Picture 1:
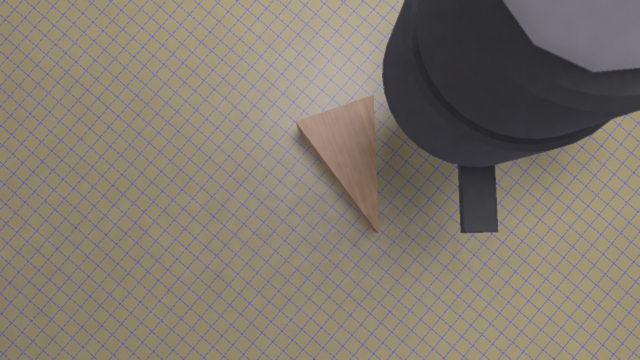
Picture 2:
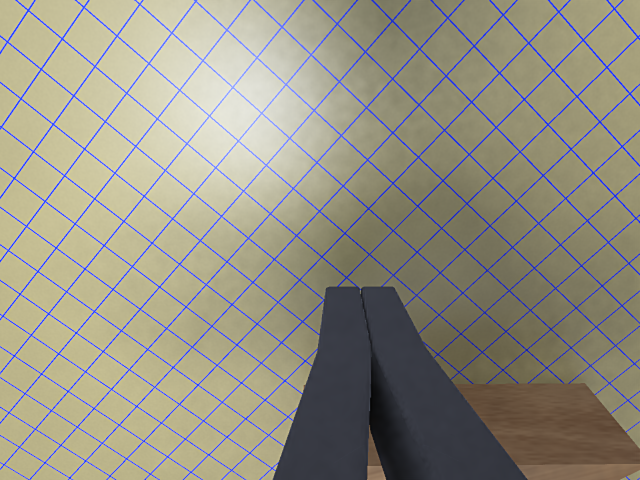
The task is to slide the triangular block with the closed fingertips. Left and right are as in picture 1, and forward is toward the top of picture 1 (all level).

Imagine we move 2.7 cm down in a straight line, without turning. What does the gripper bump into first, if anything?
The table
